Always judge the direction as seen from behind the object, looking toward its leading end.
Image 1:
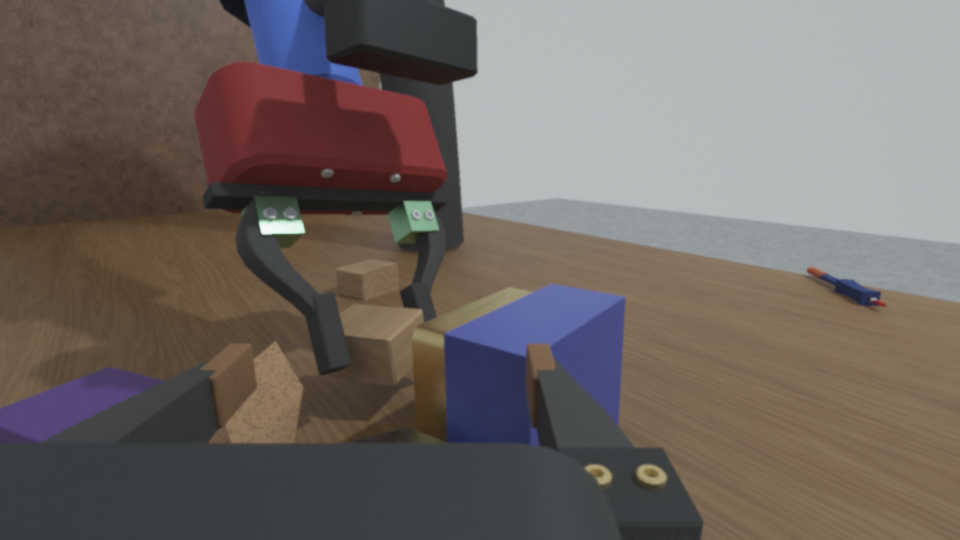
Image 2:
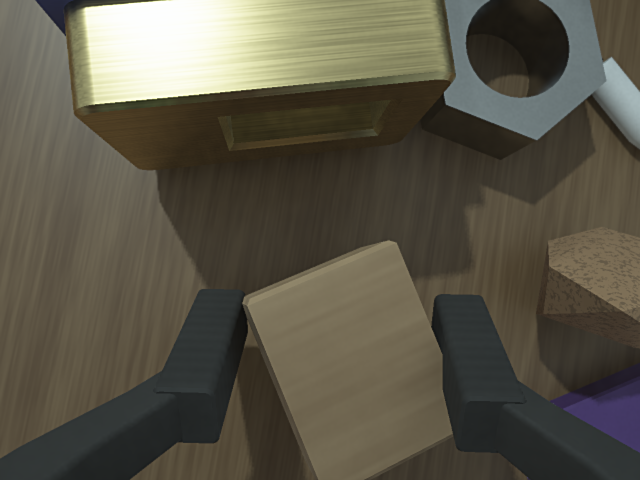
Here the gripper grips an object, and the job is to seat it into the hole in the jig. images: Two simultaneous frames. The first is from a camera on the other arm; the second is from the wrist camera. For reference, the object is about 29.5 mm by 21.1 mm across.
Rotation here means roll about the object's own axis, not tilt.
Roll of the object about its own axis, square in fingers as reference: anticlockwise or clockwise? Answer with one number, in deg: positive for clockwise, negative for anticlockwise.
+15
